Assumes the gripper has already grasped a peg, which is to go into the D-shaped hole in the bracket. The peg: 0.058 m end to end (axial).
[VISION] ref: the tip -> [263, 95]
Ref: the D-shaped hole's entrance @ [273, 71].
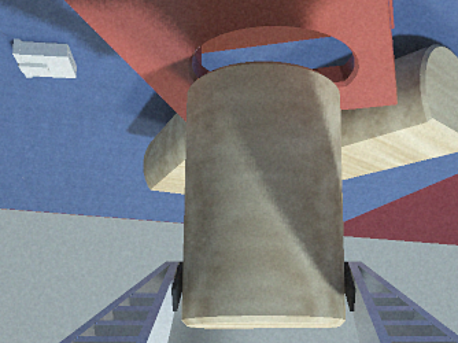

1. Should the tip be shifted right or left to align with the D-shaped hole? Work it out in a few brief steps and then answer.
Tip at [263, 95], D-shaped hole at [273, 71]
Gap along the axis ≈ 5.0 mm
Pushed straight in, it lands at [263, 76]
Its miss has a component of 9.8 px left
Scale that way ≈ 3.99 px/mm
Offset = 9.8 / 3.99 = 2.5 mm
Final answer: right

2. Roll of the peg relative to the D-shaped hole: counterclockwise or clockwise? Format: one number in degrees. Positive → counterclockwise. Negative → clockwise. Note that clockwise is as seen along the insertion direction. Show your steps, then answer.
Across its tip, its midline runs from [193, 98] to [334, 92]
Matched to the D-shaped hole, that would run from [196, 102] to [334, 87]
So it's rolled about 9° clockwise
Final answer: -9

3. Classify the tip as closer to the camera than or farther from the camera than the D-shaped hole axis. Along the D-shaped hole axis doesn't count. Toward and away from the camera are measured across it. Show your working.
Tip at [263, 95], D-shaped hole at [273, 71]
Gap along the axis ≈ 5.0 mm
Pushed straight in, it lands at [263, 76]
Its miss has a component of 4.9 px farther from the camera
Scale that way ≈ 1.84 px/mm
Offset = 4.9 / 1.84 = 2.7 mm
Final answer: farther
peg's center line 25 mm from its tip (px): [263, 191]
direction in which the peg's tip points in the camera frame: [0.00, -0.98, 0.18]
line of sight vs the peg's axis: 66°
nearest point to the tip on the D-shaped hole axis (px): [273, 90]
